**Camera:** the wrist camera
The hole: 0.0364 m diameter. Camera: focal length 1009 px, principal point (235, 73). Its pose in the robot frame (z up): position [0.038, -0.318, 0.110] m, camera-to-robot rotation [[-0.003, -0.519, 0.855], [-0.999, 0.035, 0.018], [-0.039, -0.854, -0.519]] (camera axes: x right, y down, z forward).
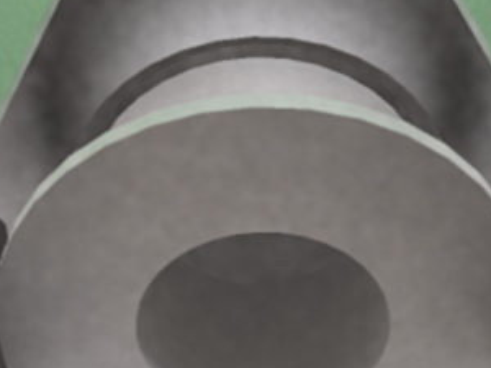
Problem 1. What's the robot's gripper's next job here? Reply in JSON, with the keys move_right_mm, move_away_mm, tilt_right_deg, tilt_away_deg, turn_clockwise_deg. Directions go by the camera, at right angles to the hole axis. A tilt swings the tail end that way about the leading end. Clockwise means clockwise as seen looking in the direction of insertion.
{"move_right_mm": 0.1, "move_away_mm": 0.1, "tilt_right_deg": 0, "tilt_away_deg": 0, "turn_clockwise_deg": 0}
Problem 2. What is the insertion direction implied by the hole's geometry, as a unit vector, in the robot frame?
[1.00, 0.00, 0.00]
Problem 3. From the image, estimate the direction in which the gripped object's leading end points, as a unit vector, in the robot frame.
[1.00, 0.00, 0.00]
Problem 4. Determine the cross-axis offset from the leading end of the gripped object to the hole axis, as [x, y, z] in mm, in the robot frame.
[0.0, -0.1, -0.1]
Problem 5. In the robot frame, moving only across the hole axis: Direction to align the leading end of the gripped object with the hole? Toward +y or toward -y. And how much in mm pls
-y, 0.1 mm
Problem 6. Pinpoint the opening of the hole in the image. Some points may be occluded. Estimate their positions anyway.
(259, 202)
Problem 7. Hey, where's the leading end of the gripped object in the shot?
(258, 203)
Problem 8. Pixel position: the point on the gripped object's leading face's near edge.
(253, 58)
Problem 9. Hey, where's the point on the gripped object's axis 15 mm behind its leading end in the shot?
(261, 304)
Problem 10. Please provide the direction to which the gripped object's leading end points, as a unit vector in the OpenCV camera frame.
[0.00, -0.52, 0.85]
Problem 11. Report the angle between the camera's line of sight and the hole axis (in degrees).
39°
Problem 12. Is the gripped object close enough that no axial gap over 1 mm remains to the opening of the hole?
Yes
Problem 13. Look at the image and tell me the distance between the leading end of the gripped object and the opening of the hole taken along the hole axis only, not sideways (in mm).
0.2 mm
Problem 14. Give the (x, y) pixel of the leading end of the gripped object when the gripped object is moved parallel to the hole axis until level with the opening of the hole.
(258, 202)
